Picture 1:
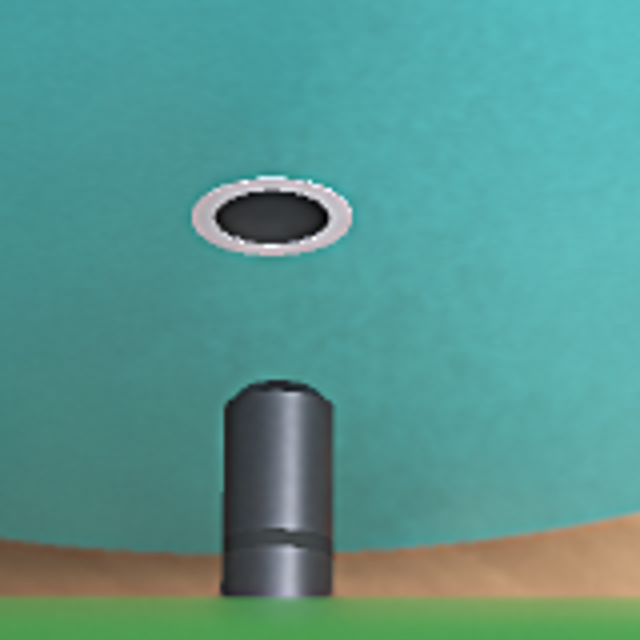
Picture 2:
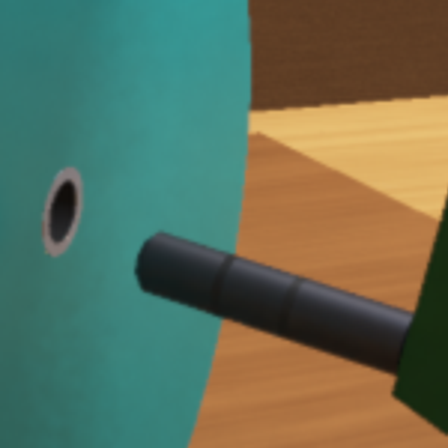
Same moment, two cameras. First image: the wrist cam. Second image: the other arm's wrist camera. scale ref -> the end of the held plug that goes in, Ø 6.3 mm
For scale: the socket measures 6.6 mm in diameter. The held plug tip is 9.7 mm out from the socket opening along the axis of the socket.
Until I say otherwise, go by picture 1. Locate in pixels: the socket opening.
(272, 217)
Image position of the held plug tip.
(280, 392)
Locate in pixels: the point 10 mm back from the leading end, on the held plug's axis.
(277, 560)
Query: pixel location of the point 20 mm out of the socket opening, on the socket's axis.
(278, 543)
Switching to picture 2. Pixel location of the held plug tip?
(145, 259)
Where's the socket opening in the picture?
(62, 211)
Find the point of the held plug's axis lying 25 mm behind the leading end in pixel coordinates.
(371, 333)
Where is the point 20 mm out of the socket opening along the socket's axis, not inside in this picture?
(240, 249)
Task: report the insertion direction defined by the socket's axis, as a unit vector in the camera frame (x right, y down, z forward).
[-0.90, -0.11, 0.41]
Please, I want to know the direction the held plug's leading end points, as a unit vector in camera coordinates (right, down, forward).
[-0.88, -0.19, 0.44]
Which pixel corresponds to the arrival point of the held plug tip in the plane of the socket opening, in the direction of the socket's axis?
(61, 240)
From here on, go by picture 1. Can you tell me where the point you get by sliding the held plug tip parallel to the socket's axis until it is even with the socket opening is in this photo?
(277, 243)
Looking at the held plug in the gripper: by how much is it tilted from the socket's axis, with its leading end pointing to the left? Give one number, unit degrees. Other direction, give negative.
-2
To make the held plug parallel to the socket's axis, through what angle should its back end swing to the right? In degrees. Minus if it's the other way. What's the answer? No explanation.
+2
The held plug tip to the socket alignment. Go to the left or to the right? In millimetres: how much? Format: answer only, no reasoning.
left, 0.3 mm
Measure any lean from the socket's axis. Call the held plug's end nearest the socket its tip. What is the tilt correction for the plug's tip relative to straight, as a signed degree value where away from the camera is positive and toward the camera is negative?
+5°
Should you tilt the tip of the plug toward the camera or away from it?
away
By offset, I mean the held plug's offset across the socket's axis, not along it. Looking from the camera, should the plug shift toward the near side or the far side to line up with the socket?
Near side
